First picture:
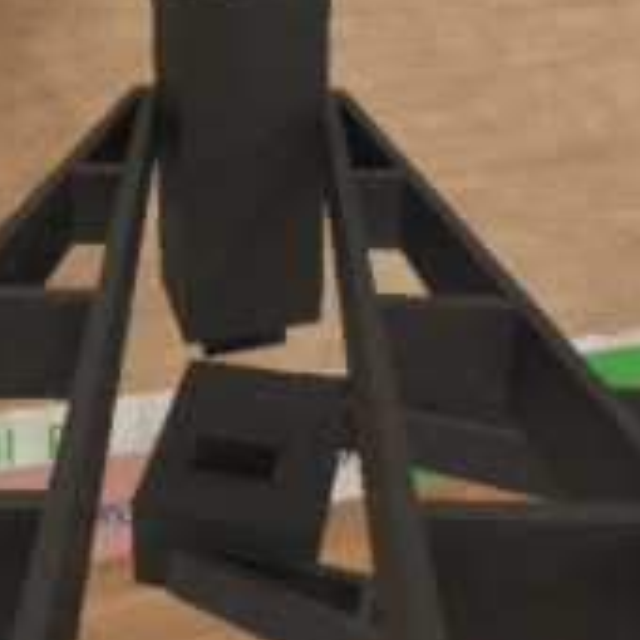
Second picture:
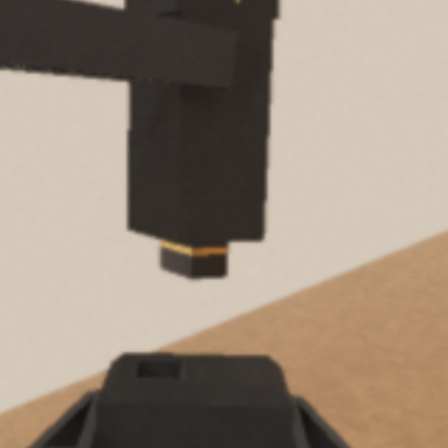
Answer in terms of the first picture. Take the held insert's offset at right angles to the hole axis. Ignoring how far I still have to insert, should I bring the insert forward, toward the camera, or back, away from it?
I should bring it forward.

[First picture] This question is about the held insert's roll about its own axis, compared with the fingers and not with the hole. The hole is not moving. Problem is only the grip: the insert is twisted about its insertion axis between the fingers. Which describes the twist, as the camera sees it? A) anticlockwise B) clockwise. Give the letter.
A

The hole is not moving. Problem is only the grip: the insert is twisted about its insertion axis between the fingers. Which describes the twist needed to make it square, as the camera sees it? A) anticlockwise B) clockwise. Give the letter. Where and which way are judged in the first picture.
B

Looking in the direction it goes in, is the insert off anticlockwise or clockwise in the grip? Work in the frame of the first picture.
anticlockwise

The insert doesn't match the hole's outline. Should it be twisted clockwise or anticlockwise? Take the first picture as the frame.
clockwise
